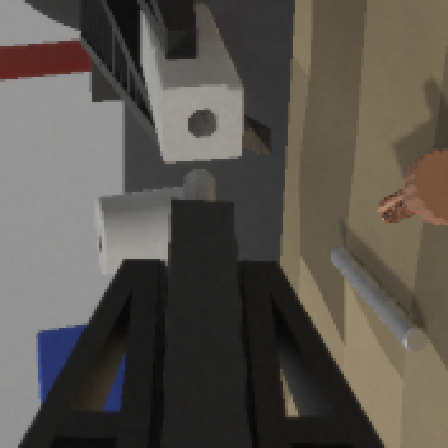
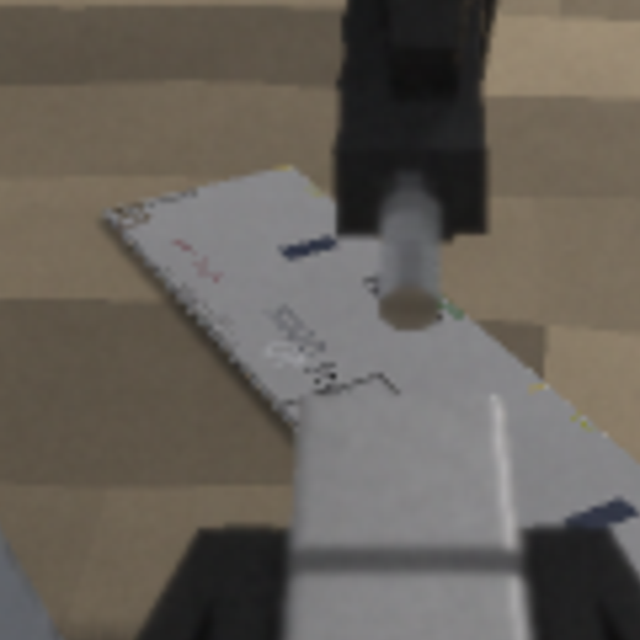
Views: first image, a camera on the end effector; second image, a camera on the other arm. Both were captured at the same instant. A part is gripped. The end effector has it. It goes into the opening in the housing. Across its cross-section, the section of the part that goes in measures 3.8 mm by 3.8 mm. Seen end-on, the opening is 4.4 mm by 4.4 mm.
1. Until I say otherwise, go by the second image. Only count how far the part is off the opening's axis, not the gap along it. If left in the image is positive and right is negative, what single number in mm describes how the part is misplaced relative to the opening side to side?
-1 mm
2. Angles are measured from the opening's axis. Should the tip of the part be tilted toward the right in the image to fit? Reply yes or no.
yes
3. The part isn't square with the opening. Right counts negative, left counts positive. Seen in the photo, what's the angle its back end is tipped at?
-2°
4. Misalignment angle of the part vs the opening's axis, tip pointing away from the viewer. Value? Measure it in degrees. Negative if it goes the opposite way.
9
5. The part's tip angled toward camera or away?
away
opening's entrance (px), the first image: (202, 123)
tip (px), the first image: (199, 181)
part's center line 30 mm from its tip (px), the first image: (201, 373)
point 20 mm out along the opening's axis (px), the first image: (231, 209)
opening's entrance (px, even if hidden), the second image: (401, 483)
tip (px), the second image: (409, 309)
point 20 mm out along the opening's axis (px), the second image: (397, 280)
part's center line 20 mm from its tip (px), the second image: (411, 112)
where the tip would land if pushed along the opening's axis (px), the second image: (414, 443)
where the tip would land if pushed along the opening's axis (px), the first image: (184, 129)
